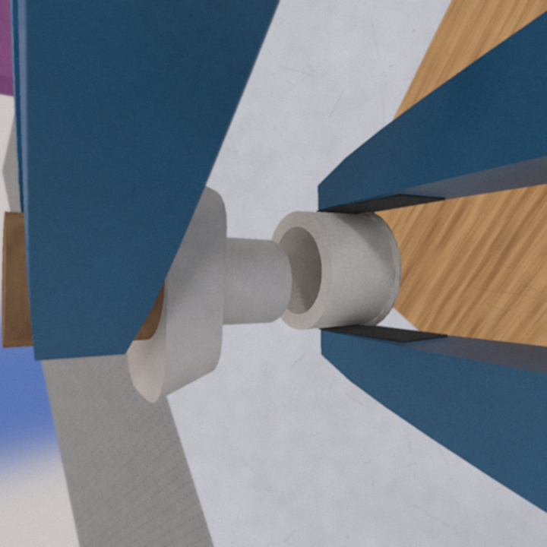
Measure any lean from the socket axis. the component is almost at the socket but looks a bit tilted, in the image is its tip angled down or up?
its tip is angled down.
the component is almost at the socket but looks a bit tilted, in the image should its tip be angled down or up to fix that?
its tip should be angled up.
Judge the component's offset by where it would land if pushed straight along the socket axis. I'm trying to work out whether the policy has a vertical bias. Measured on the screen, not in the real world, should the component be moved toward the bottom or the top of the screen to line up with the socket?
Top
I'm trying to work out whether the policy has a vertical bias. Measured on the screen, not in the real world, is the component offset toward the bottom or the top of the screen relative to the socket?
Bottom
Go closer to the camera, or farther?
Closer.
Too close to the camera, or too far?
Too far.
